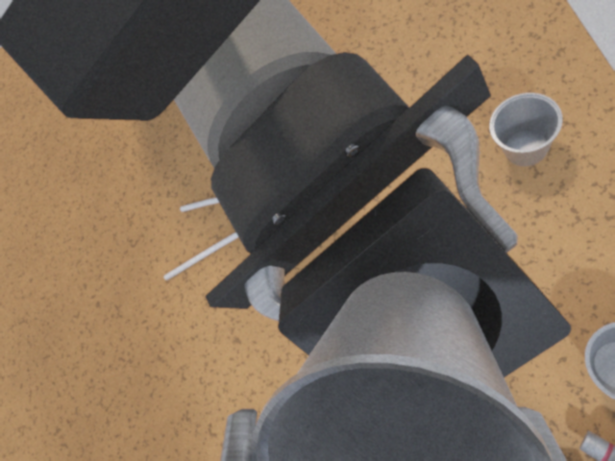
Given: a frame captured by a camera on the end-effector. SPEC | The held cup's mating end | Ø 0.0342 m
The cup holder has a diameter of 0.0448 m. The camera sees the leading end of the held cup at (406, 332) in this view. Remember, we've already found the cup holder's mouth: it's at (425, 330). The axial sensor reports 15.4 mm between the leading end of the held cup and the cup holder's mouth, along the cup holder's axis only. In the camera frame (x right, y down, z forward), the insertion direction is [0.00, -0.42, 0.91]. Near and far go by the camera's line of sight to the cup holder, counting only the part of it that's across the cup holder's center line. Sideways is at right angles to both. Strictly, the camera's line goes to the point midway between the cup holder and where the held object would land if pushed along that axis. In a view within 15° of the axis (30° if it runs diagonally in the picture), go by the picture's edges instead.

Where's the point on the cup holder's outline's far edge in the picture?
(443, 384)

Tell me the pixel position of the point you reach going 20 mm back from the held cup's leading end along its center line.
(402, 385)

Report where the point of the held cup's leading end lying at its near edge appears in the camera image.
(387, 273)

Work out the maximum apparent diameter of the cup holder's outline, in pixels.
154

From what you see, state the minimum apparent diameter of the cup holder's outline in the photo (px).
122

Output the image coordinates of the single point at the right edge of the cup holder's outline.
(500, 307)

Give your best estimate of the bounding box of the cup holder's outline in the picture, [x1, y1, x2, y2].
[349, 264, 502, 387]

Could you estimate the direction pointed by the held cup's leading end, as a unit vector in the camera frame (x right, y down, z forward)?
[0.24, -0.38, 0.89]

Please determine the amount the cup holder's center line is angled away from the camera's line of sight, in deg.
39

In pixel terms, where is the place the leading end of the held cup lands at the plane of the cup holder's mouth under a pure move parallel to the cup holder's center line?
(396, 298)

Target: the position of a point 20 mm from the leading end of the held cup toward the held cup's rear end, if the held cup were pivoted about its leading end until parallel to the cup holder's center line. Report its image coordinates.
(424, 389)

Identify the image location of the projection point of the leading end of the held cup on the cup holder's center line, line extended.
(438, 365)

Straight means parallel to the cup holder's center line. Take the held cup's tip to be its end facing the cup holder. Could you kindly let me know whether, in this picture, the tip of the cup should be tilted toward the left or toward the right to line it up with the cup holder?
The tip should be tilted toward the left.

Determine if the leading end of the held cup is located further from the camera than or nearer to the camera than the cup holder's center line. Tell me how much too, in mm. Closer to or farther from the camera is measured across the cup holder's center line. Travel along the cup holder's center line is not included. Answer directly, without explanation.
13.6 mm nearer

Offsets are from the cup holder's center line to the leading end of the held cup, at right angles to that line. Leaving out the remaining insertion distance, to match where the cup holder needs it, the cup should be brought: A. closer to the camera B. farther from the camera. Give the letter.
B

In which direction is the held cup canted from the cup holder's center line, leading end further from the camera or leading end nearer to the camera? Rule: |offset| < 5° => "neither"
Further

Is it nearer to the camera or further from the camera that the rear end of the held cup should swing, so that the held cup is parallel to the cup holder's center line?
Further
